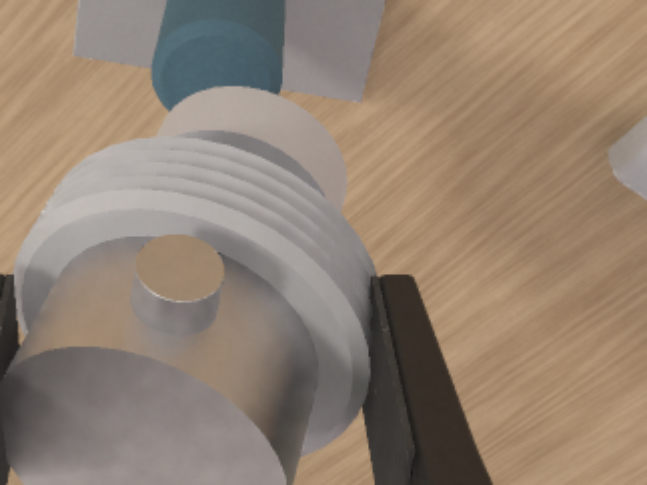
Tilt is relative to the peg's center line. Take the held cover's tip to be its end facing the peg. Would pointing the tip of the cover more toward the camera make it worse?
Yes
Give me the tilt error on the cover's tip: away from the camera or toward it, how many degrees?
Toward the camera, 3.4°
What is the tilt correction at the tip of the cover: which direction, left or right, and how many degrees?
Left, 11.0°
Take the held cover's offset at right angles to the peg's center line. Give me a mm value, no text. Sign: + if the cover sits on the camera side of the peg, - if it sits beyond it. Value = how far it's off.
-3.0
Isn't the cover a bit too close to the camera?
No
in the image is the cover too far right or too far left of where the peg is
too far right
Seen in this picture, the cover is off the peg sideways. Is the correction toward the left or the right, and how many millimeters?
Toward the left, 6.6 mm
